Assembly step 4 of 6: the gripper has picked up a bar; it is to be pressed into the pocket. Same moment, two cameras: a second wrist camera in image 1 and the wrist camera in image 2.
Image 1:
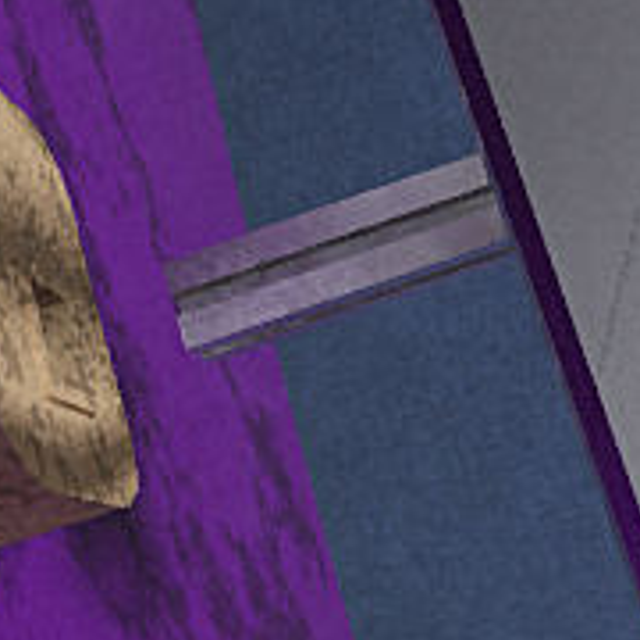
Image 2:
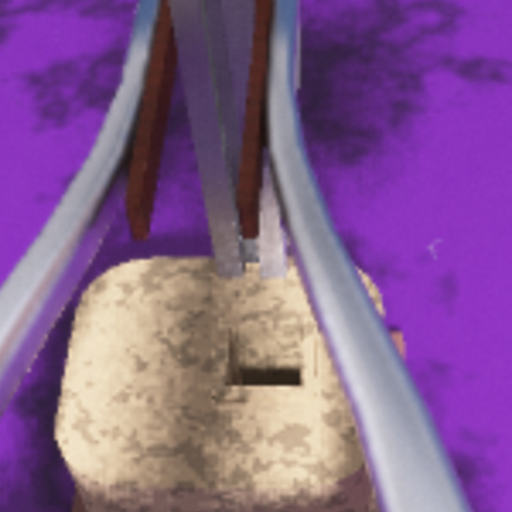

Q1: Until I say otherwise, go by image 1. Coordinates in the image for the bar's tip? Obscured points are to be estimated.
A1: [186, 315]

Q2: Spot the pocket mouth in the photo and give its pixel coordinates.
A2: [60, 338]

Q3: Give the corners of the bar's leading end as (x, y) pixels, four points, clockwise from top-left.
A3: [162, 263], [186, 283], [209, 364], [185, 349]

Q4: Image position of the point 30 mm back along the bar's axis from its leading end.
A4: [437, 228]

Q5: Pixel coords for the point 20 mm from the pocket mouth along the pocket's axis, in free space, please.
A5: [233, 277]

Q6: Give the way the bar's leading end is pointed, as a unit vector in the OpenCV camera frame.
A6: [-0.94, 0.32, -0.07]

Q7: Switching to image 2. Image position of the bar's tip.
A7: [254, 252]

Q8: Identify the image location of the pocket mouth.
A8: [265, 355]

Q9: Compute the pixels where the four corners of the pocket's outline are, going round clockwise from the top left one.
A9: [230, 326], [303, 326], [301, 385], [225, 386]

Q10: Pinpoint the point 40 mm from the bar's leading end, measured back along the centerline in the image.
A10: [224, 45]

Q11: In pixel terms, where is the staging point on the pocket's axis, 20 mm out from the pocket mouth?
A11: [250, 270]

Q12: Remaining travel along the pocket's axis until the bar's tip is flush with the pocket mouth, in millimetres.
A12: 11.7 mm

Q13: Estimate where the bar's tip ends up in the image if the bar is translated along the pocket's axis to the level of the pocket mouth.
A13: [262, 301]

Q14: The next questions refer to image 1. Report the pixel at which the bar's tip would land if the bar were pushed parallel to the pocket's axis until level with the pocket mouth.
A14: [92, 348]

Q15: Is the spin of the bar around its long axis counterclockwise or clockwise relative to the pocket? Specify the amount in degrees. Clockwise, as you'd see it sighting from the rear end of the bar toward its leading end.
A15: 0 degrees

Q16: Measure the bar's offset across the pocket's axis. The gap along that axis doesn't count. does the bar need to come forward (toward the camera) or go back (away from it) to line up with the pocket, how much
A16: forward, 10.4 mm

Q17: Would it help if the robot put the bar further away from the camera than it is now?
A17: No

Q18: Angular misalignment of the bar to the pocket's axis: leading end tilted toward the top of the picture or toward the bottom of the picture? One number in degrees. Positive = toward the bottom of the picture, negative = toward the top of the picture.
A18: 0

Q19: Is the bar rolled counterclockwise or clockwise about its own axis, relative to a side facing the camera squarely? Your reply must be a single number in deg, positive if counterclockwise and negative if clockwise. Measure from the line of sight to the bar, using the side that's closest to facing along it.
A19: -16

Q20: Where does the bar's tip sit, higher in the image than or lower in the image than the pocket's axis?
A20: Lower
